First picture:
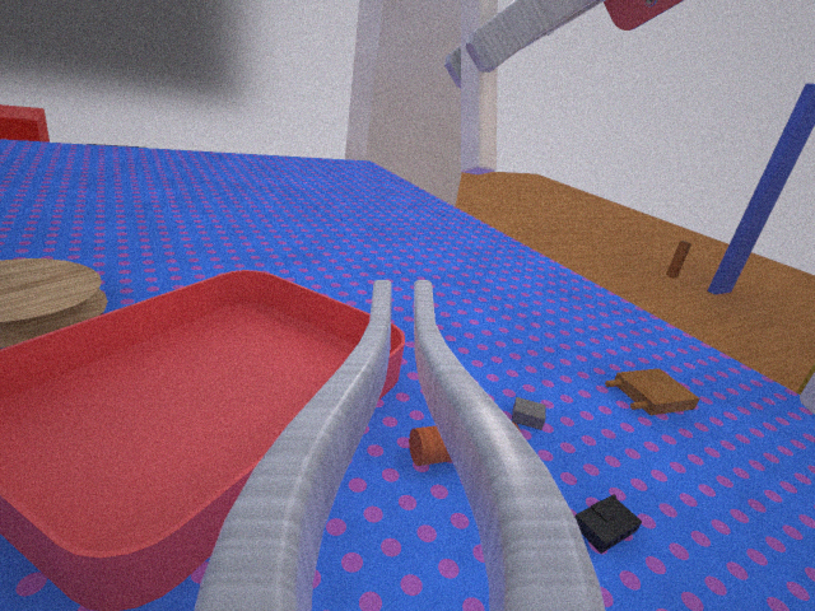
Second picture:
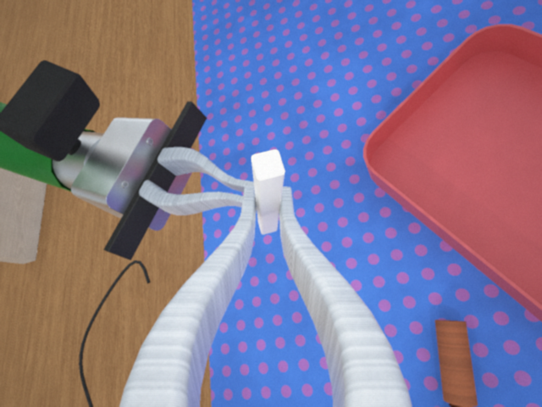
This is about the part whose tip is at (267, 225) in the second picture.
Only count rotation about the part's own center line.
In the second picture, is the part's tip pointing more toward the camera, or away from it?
away

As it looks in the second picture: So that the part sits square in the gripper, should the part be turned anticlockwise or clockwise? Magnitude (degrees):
16 deg clockwise
